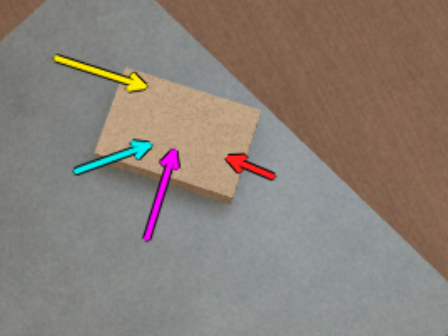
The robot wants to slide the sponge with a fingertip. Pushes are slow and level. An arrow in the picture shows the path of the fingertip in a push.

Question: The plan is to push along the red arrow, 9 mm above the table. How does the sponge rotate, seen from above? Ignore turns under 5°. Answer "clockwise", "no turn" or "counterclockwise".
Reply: no turn
